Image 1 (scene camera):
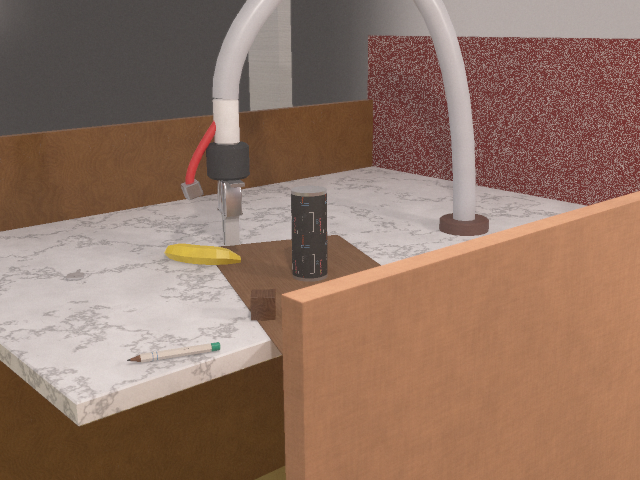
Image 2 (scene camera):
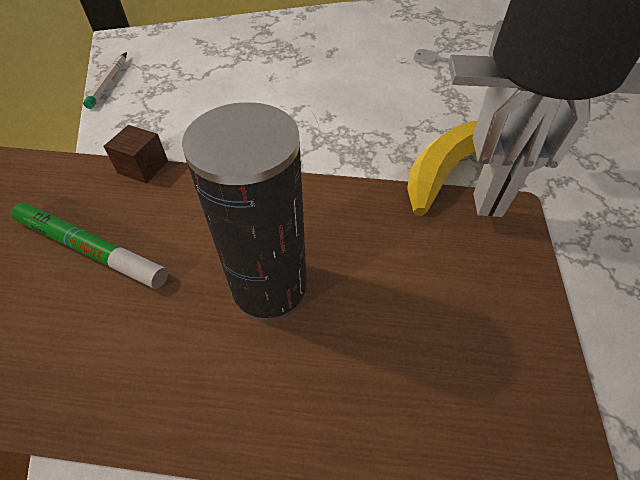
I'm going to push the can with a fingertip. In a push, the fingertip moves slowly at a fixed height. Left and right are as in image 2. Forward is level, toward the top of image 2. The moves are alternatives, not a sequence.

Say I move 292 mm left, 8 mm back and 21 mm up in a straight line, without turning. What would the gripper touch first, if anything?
Nothing

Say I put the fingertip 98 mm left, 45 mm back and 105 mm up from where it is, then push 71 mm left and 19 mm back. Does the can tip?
Yes.
